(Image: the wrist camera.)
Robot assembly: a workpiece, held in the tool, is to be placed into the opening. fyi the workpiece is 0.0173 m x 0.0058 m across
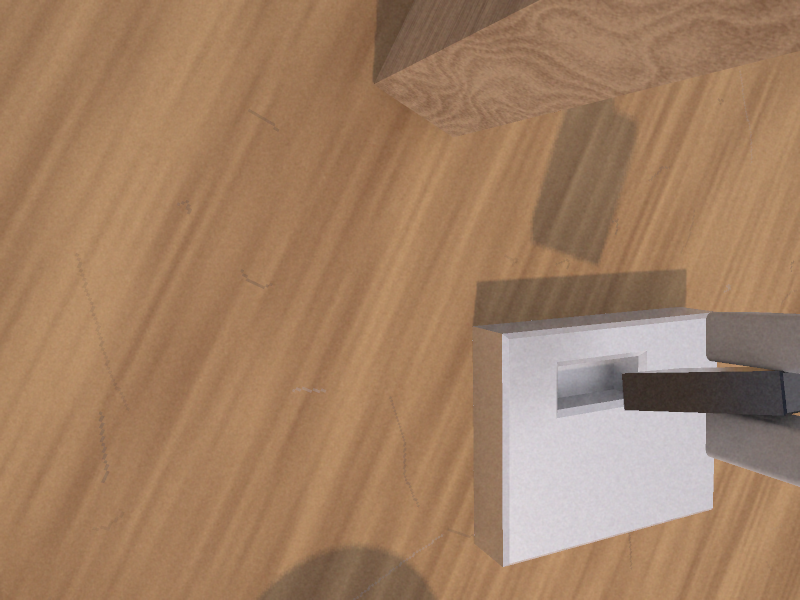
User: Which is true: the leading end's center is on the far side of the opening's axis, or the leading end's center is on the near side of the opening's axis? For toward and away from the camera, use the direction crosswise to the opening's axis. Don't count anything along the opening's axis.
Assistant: Near side
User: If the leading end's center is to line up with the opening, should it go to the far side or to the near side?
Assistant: Far side
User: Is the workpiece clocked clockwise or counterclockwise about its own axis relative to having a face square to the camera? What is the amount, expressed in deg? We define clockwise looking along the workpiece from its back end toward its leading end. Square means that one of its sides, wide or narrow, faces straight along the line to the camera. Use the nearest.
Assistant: 4° counterclockwise
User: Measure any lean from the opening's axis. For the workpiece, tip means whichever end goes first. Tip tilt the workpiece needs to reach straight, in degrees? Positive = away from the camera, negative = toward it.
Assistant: +10°
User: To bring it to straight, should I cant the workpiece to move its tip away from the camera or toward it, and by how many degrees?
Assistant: Tip away from the camera, 10°
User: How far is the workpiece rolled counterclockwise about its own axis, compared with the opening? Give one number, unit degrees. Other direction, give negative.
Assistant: -5
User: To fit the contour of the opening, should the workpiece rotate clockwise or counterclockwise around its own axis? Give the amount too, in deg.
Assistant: 5° counterclockwise
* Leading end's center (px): (652, 388)
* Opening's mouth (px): (603, 383)
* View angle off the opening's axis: 43°
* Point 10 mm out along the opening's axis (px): (642, 395)
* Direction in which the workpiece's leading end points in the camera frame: [-0.62, 0.11, 0.78]
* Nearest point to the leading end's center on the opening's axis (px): (670, 403)
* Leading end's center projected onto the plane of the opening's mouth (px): (586, 369)
